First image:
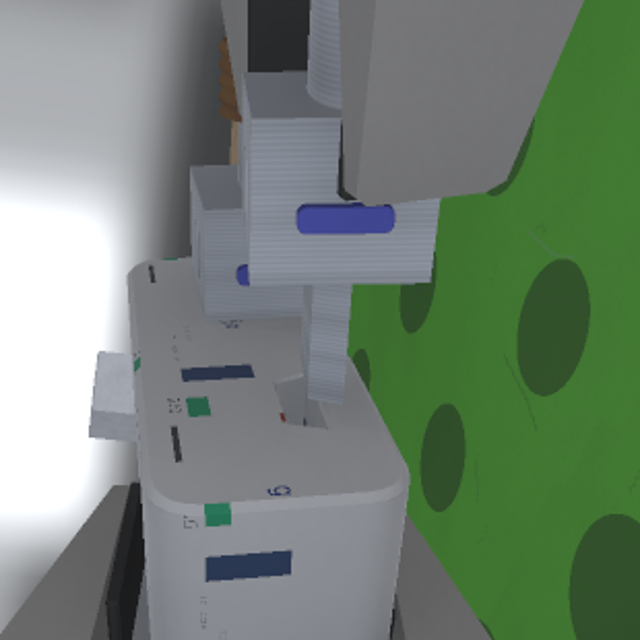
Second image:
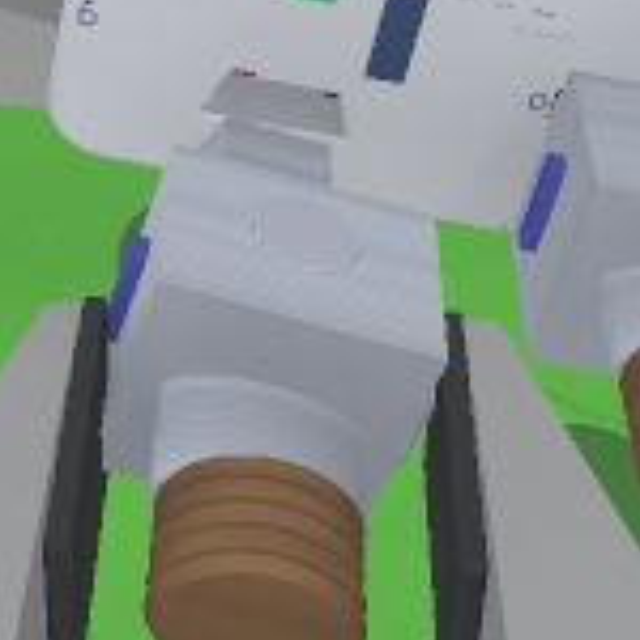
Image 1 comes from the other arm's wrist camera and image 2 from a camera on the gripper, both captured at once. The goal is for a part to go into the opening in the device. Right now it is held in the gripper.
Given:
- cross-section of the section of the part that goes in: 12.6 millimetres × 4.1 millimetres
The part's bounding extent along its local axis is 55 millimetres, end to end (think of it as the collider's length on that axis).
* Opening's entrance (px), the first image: (299, 400)
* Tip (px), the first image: (319, 379)
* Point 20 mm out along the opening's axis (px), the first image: (307, 251)
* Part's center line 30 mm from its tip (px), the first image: (333, 137)
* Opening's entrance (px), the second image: (278, 106)
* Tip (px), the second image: (271, 146)
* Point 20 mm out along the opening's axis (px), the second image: (275, 243)
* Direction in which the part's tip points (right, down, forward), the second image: [0.08, -0.53, 0.84]
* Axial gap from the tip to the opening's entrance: 2.9 mm
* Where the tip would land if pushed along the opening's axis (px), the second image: (272, 128)
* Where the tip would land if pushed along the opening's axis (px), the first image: (318, 399)
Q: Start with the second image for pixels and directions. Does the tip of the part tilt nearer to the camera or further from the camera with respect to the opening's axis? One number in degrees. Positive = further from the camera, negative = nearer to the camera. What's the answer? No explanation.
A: 0
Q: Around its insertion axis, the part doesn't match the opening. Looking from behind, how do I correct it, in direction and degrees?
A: Counter-clockwise by 6°
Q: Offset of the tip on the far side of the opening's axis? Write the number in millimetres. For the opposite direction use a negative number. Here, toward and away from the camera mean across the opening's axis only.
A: +2.3
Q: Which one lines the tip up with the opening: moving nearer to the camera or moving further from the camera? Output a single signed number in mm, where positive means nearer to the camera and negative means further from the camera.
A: +2.3
